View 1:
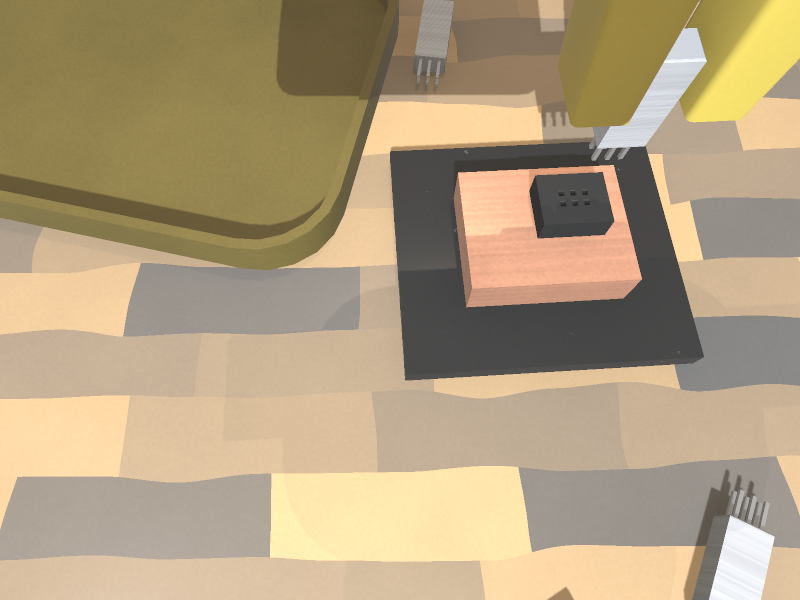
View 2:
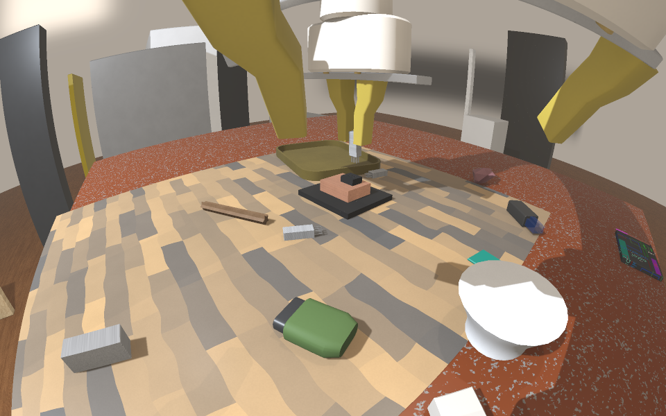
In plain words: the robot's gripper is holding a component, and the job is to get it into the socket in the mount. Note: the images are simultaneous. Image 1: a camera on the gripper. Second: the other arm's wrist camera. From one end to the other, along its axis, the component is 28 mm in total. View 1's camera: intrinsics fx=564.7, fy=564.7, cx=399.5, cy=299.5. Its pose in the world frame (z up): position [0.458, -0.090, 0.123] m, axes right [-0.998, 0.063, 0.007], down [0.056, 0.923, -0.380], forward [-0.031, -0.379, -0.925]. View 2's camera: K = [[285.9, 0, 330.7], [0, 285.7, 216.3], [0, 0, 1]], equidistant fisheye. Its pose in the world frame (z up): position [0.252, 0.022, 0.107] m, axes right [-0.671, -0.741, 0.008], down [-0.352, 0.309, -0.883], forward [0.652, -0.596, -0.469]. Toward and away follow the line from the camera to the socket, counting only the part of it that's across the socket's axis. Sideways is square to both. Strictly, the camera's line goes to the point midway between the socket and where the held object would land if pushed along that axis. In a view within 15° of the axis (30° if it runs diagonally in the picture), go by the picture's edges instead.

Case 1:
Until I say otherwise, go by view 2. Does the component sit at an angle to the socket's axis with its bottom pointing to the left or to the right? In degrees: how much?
right, 2°
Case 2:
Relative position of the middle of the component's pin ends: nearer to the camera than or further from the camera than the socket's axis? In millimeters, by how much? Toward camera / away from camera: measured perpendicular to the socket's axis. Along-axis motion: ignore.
nearer, 0.5 mm
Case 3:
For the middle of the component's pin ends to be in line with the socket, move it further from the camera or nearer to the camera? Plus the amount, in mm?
further, 0.5 mm
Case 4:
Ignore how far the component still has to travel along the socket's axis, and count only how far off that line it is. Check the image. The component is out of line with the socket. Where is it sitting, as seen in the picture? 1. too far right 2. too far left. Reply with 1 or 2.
1
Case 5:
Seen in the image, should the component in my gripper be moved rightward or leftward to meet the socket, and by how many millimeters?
Leftward, 2.8 mm
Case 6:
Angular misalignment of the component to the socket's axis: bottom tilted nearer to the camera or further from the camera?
further
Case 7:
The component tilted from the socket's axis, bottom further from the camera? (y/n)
yes
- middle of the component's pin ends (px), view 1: [605, 152]
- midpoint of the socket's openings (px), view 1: [574, 197]
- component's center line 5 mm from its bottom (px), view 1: [615, 136]
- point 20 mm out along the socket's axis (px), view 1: [607, 136]
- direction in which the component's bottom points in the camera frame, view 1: [-0.01, 0.32, 0.95]
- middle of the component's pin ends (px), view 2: [355, 162]
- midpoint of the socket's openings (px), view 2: [351, 176]
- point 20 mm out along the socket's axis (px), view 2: [352, 154]
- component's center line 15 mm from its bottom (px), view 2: [355, 145]
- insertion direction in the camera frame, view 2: [-0.01, 0.88, 0.47]
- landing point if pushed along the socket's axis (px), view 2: [354, 176]
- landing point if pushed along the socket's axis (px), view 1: [584, 191]
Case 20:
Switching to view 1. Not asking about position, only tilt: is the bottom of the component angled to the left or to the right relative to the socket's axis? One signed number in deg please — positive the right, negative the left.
-2
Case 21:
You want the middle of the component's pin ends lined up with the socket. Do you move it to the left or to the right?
left
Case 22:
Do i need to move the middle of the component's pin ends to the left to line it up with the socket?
yes
